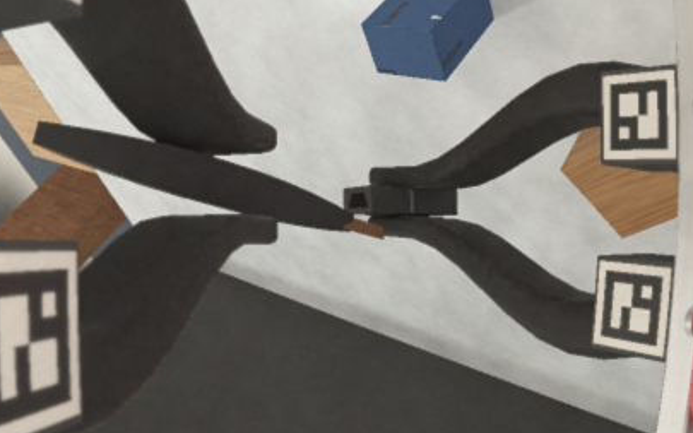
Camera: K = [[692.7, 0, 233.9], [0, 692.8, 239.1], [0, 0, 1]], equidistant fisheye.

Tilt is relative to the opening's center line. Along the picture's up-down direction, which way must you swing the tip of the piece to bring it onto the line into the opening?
Upward
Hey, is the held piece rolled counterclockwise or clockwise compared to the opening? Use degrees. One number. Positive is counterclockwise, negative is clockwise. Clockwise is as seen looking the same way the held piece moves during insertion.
-10.8
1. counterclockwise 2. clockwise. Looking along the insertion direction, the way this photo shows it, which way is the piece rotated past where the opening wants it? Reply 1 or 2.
2
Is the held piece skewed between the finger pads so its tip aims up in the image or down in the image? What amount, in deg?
10.2 degrees down
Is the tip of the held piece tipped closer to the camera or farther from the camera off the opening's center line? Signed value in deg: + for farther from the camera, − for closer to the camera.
12.1
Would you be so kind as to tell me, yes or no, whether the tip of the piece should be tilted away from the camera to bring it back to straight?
No
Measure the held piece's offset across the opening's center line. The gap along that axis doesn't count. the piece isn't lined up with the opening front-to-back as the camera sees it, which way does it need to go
back, away from the camera
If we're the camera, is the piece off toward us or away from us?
toward us
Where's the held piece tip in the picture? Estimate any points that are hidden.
[374, 231]
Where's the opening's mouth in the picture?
[357, 200]
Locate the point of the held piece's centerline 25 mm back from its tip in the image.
[300, 208]
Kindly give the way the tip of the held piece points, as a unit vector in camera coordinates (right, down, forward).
[0.75, 0.18, 0.64]
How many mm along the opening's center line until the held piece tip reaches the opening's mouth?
1.7 mm
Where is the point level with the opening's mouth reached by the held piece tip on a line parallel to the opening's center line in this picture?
[380, 231]
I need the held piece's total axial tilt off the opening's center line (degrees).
16.2
